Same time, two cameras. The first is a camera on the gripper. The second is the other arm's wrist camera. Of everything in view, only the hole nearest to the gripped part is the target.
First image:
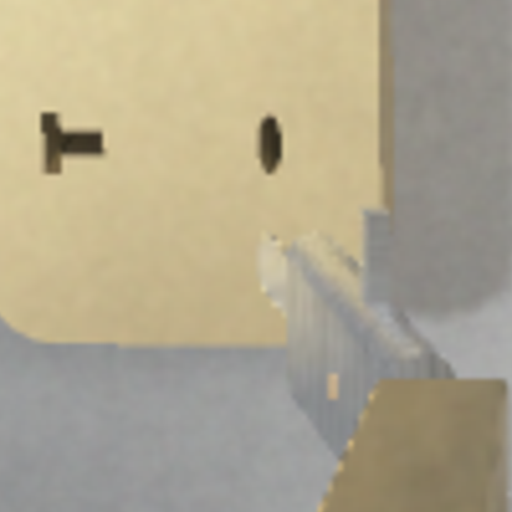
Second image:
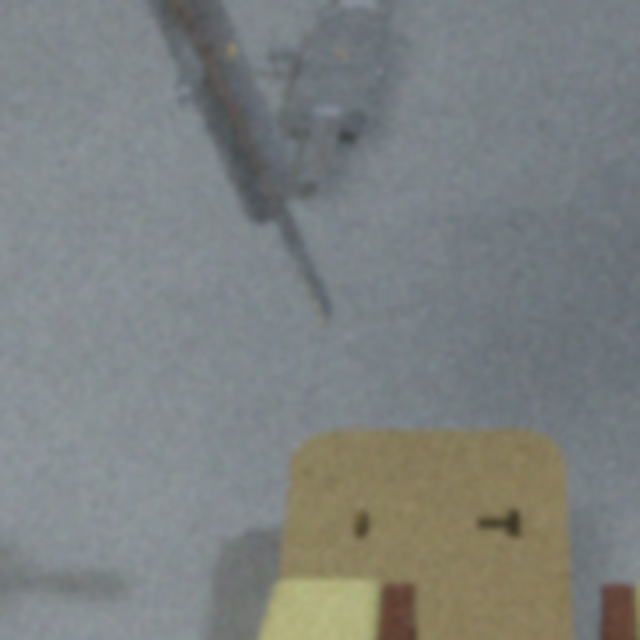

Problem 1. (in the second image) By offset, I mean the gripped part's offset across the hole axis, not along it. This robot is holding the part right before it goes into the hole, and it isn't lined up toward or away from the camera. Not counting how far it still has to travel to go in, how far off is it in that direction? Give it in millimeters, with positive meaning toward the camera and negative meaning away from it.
-2.7 mm
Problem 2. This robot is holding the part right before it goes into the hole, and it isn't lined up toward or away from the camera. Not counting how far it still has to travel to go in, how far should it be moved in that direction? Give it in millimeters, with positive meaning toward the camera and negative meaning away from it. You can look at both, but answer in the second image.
+2.7 mm
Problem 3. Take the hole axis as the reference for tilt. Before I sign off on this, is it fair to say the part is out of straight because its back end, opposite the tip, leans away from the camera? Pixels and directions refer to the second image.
Yes
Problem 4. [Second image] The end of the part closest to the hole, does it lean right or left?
It leans right.
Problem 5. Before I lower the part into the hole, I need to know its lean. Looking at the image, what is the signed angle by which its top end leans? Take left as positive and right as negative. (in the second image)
16.9°
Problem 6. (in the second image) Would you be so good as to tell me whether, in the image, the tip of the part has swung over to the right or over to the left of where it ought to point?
It has swung 16.9° over to the right.
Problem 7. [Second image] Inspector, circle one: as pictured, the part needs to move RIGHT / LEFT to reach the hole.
Right
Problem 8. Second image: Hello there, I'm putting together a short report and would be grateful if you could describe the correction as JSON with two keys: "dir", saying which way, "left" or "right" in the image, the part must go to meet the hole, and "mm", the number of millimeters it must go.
{"dir": "right", "mm": 2.1}
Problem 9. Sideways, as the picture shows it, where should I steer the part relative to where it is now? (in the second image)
Further right
